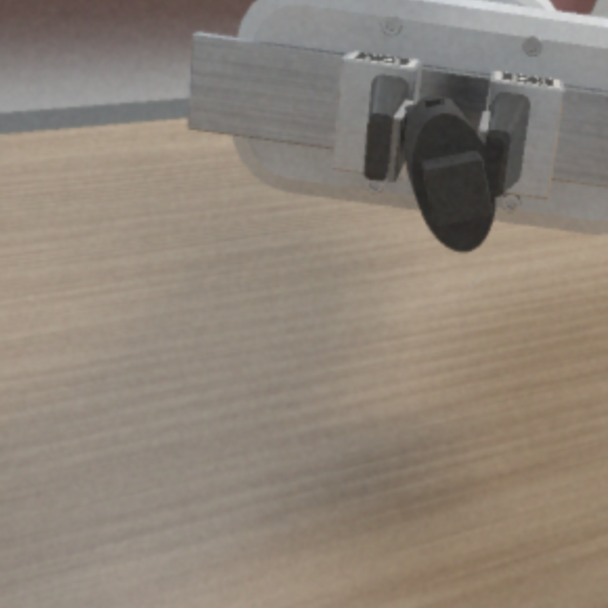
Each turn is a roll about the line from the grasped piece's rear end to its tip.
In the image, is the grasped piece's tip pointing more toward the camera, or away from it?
toward
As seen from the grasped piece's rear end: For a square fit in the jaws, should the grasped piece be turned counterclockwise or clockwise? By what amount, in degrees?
counterclockwise, 18°
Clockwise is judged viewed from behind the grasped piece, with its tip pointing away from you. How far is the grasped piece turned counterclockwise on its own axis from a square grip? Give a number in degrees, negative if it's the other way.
-18
